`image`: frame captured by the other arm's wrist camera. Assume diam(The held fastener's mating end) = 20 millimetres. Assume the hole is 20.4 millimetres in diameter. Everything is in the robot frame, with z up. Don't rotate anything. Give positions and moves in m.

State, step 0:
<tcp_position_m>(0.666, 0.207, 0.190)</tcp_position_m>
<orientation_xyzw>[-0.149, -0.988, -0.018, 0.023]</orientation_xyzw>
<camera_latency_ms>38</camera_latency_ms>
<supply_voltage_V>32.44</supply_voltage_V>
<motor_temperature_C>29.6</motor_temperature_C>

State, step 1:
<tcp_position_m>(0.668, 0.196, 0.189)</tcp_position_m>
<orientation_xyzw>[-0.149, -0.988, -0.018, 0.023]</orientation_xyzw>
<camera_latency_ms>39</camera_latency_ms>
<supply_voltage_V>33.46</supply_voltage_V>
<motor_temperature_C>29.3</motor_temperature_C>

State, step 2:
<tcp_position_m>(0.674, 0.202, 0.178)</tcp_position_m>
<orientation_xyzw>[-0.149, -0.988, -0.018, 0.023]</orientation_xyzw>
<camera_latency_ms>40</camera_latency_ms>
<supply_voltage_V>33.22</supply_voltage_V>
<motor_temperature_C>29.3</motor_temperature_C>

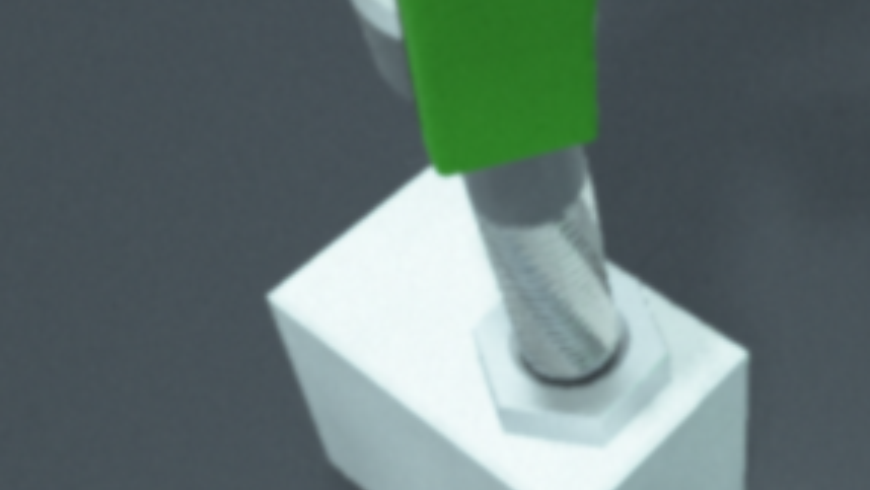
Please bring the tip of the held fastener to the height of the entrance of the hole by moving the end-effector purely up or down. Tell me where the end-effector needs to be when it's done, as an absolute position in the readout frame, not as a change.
(0.674, 0.202, 0.172)

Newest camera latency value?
40 ms

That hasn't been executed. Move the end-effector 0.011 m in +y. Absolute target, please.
(0.674, 0.213, 0.178)

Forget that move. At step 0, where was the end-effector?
(0.666, 0.207, 0.190)
